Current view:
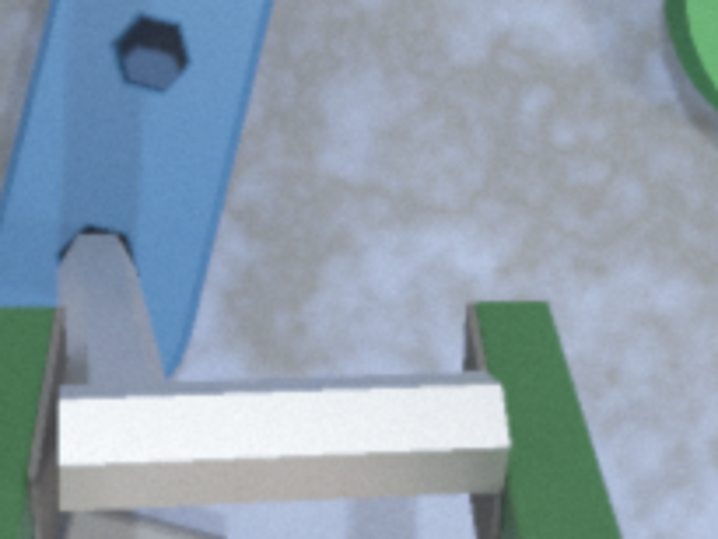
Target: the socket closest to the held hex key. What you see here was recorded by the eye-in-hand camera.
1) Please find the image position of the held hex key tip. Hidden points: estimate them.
(96, 267)
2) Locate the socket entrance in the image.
(97, 265)
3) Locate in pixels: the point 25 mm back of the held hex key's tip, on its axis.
(102, 305)
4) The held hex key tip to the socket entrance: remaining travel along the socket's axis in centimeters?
Hard to tell from nearly end-on: probably 0.00 to 1.80 cm. A side view would settle it.
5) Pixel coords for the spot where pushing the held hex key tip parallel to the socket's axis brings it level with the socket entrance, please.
(97, 266)
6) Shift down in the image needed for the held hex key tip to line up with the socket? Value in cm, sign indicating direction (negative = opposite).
-0.01
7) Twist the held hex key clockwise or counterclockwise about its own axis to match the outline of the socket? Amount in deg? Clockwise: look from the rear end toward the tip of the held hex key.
14° clockwise
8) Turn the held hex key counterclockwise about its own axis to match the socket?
No
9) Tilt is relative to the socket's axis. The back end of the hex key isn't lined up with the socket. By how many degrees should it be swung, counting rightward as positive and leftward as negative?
-7°
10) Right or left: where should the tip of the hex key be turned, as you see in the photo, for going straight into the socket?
right
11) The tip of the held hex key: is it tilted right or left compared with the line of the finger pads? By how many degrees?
7° left
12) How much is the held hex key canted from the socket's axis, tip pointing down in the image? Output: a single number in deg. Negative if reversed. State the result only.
-2
